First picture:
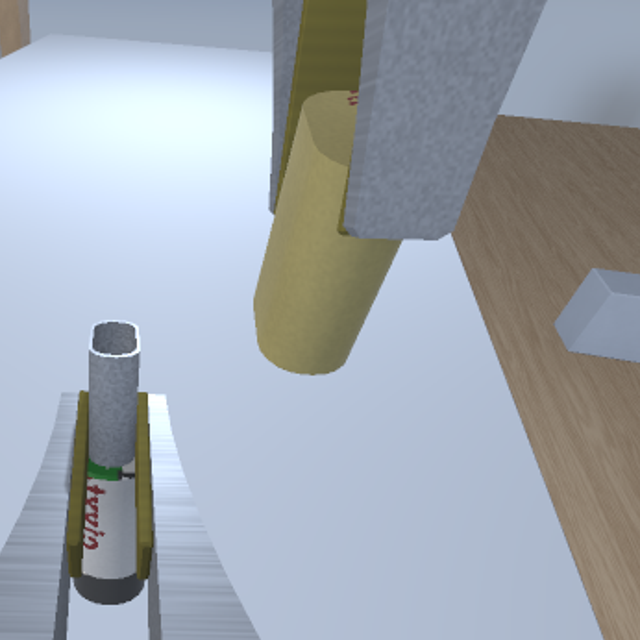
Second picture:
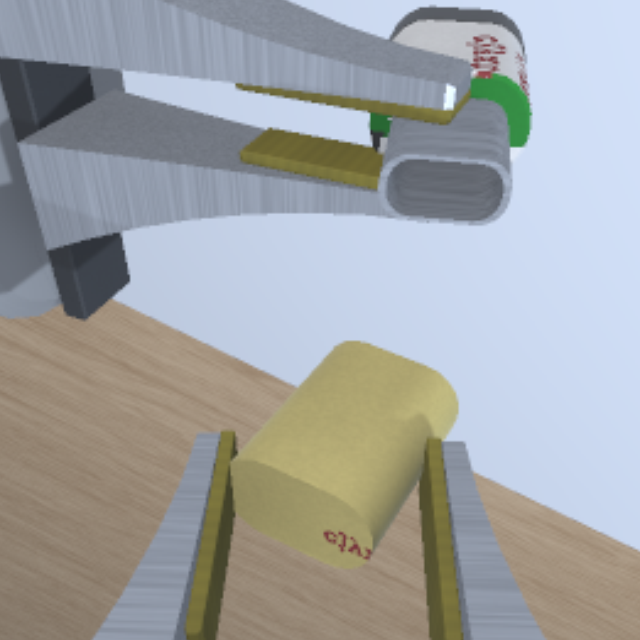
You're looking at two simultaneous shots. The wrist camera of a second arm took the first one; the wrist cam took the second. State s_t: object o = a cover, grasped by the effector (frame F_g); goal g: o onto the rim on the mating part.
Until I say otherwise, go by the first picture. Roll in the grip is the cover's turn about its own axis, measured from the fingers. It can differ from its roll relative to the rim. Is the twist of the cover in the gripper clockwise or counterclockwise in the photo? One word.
clockwise

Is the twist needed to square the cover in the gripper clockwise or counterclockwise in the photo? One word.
counterclockwise

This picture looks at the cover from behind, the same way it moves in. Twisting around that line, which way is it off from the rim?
Clockwise.

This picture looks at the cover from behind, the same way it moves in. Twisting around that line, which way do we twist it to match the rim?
Counterclockwise.

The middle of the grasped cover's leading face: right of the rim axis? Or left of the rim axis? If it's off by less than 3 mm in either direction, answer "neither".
Right

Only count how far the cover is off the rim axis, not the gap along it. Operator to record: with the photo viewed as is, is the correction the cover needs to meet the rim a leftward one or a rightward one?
Leftward

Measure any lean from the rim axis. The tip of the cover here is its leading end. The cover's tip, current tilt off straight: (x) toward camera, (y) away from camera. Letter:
y

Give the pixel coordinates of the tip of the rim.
(114,337)

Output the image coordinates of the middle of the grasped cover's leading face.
(298,326)

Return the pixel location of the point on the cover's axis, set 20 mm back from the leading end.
(338,212)

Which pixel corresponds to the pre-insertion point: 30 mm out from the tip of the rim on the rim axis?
(119,143)

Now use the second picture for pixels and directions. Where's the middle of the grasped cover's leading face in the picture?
(390,389)

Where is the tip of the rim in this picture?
(444,191)

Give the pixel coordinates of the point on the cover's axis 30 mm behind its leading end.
(297,511)

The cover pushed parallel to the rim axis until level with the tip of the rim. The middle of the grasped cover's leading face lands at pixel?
(392,373)

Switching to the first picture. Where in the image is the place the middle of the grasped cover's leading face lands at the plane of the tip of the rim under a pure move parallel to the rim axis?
(293,350)
